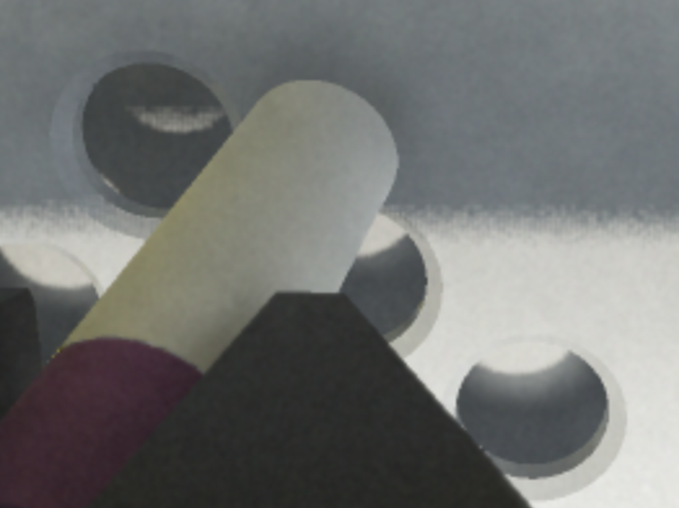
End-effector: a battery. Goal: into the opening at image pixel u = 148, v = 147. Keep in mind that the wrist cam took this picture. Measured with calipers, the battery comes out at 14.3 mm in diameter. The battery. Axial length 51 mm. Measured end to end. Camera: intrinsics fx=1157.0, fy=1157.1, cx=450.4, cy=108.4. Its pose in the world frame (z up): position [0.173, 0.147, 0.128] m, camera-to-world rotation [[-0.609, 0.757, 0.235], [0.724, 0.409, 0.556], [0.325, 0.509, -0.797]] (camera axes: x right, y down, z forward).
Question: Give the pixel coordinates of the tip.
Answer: [322, 149]

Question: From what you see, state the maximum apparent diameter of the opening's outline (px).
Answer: 168 px

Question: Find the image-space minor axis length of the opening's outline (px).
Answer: 152 px

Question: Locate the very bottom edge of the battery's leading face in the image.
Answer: [329, 215]

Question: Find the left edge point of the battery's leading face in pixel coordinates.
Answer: [247, 141]

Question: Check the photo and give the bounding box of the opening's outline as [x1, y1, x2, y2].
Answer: [67, 66, 230, 224]

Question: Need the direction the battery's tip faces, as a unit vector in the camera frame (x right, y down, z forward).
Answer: [0.22, -0.46, 0.86]

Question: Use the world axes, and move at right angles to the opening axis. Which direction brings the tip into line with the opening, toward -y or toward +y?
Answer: -y

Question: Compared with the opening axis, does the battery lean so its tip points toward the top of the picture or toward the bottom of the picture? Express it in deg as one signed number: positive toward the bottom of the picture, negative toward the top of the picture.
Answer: -12

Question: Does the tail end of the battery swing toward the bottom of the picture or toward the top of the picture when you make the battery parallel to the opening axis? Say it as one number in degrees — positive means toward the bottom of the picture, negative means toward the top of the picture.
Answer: -12

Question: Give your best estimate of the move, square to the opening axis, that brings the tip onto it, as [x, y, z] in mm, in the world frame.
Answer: [11.0, -11.4, -5.7]

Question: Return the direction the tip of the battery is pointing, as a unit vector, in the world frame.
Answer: [-0.27, 0.45, -0.85]

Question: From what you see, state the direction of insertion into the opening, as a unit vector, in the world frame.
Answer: [0.00, 0.45, -0.89]

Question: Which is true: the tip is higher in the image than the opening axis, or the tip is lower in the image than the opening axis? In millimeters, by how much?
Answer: Higher, 0.9 mm

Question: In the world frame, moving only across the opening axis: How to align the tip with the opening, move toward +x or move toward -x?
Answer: +x

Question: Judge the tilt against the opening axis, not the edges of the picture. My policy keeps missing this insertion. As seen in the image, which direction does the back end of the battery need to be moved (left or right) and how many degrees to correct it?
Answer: Right, 11 degrees

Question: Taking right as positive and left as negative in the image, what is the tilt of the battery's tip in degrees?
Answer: 11°

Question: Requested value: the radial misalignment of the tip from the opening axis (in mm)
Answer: 16.8 mm
